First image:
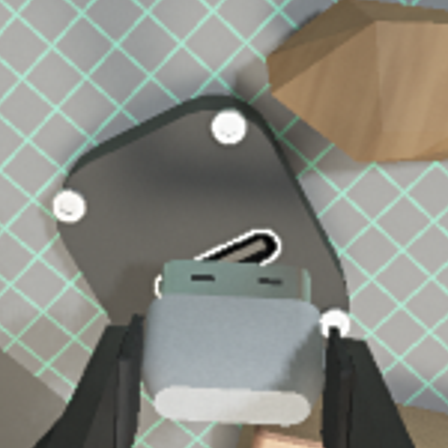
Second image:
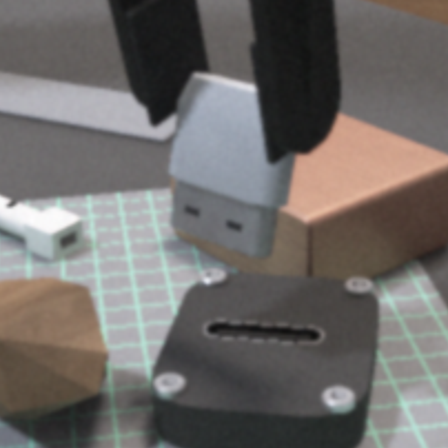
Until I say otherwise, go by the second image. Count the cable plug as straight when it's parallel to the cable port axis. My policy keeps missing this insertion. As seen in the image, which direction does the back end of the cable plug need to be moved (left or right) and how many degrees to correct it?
Left, 10 degrees

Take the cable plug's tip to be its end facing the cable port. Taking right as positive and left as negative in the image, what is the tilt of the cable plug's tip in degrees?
-10°

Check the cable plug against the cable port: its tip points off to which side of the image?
Left

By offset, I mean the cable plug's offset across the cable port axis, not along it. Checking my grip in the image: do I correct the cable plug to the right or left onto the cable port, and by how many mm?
Right, 9.0 mm

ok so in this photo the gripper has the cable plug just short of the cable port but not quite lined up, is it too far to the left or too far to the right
too far to the left

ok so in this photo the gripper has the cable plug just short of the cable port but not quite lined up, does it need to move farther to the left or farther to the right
farther to the right

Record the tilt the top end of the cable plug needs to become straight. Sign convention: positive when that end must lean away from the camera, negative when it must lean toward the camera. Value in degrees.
-12°

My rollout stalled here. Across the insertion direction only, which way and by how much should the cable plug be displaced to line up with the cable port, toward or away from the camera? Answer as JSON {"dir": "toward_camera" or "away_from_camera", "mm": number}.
{"dir": "away_from_camera", "mm": 4.9}

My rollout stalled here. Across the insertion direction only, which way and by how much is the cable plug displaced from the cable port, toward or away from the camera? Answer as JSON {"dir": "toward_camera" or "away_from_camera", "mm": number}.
{"dir": "toward_camera", "mm": 4.9}

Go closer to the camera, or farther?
Farther.
